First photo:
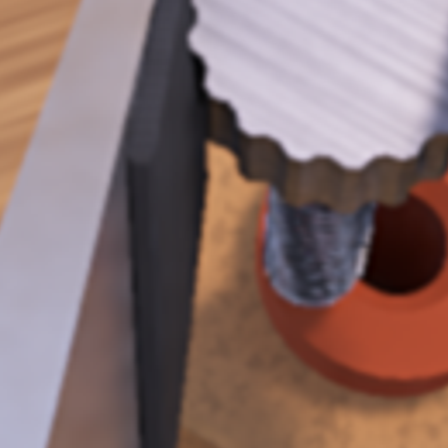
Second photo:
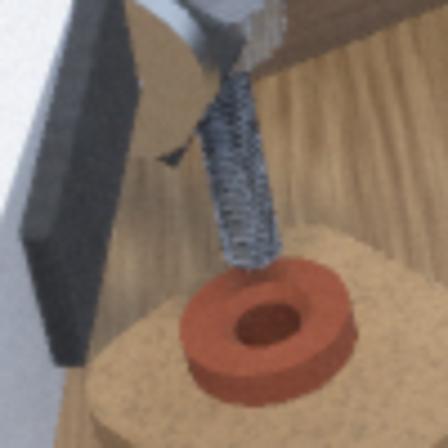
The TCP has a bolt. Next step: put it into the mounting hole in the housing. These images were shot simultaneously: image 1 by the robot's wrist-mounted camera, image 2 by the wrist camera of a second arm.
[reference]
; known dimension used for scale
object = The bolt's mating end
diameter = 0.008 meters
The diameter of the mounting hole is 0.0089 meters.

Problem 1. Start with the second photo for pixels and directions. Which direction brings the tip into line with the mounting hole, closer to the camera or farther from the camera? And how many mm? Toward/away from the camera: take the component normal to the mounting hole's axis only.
8.1 mm closer

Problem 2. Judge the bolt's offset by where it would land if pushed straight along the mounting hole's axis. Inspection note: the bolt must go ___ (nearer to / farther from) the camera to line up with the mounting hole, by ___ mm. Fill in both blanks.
Nearer to, 8.1 mm

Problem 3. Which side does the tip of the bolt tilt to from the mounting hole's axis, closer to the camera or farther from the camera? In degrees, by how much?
1° closer

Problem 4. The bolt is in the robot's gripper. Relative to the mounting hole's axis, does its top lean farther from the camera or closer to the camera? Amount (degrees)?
1° farther

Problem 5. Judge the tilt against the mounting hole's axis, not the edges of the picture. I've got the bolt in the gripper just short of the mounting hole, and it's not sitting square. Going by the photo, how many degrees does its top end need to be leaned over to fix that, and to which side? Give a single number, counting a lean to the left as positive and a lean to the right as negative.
3°

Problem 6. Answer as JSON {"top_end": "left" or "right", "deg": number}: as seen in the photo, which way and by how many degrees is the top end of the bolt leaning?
{"top_end": "right", "deg": 3}
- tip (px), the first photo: x=312, y=258
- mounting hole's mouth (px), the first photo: x=398, y=234
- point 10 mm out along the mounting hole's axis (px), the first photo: x=414, y=191
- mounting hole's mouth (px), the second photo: x=264, y=314
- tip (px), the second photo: x=253, y=252
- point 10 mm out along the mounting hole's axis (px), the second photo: x=249, y=257
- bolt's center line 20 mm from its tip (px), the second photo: x=228, y=131
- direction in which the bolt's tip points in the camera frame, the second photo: [0.08, 0.82, 0.57]
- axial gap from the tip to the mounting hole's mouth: 4.0 mm
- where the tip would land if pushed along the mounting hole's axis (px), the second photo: x=259, y=275
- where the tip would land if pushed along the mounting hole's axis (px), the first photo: x=308, y=274
